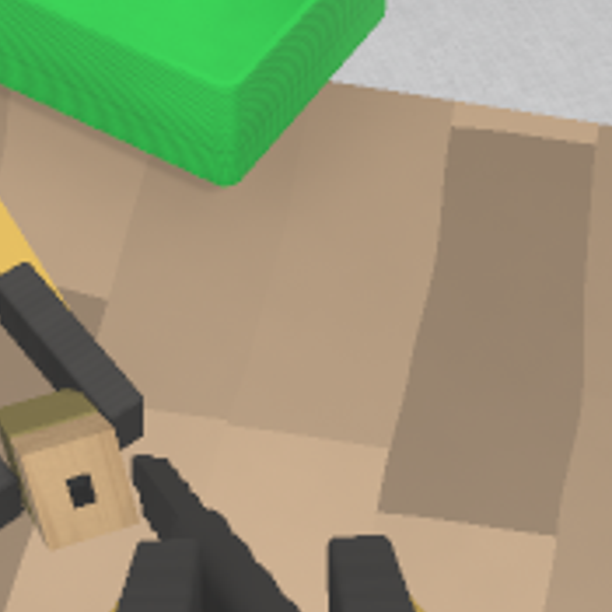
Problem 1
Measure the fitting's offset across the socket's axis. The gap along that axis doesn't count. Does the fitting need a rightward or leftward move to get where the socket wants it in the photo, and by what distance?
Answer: Leftward, 8.0 mm
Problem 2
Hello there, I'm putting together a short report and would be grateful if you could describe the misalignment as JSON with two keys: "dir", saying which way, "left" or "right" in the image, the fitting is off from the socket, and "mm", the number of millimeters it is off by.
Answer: {"dir": "right", "mm": 8.0}
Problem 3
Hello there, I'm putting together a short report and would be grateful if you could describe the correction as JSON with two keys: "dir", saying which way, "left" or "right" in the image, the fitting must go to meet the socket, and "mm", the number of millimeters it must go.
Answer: {"dir": "left", "mm": 8.0}
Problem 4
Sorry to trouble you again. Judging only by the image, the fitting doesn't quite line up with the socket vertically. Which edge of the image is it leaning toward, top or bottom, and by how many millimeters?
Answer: Top, 3.3 mm
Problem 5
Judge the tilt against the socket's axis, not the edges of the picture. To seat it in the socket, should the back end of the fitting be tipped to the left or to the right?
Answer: right
